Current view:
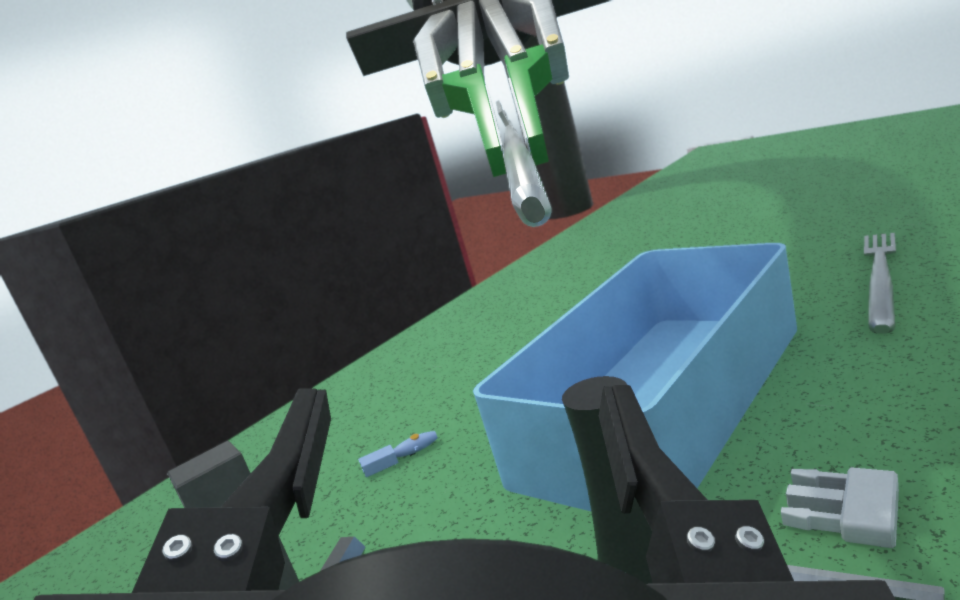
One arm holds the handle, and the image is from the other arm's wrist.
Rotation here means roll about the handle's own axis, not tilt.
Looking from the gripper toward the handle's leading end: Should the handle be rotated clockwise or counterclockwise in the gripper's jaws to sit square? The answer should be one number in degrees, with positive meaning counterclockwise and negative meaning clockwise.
15
